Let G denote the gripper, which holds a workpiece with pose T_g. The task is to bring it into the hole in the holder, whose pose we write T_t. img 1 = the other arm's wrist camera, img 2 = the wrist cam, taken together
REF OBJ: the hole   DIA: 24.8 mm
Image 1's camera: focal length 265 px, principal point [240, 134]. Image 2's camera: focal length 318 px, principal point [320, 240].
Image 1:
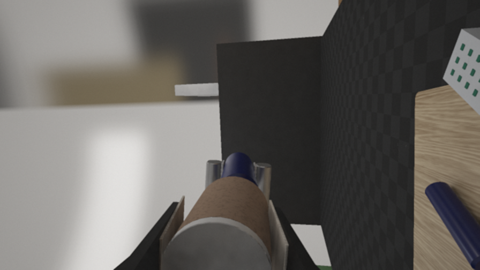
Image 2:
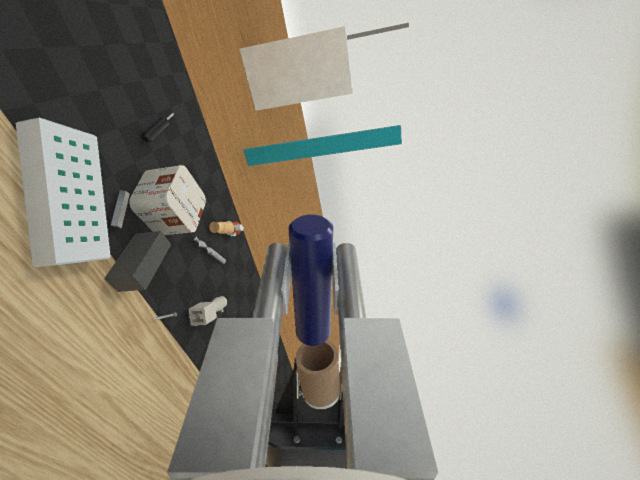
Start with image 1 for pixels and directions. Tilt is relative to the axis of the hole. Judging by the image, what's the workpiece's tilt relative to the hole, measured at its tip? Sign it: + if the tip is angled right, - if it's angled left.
4°
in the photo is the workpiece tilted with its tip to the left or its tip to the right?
right
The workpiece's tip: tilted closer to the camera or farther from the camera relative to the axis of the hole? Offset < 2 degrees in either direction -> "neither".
Closer
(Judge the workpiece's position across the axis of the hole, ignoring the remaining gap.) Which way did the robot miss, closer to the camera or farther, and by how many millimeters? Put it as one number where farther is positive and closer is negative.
+2.6 mm
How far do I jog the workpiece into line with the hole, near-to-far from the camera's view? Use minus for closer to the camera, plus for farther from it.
-2.6 mm
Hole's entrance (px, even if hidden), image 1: [233, 210]
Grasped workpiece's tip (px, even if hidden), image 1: [238, 195]
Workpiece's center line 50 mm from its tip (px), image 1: [238, 174]
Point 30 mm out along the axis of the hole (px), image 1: [239, 188]
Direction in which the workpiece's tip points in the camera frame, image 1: [0.00, 0.07, -1.00]
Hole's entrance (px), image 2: [316, 355]
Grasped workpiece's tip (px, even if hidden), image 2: [313, 332]
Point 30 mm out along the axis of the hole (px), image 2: [312, 326]
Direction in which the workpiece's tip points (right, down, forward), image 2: [0.00, 0.80, 0.60]
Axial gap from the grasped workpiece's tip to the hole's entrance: 27.3 mm
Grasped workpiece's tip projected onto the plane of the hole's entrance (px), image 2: [316, 358]
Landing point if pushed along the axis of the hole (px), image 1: [232, 216]
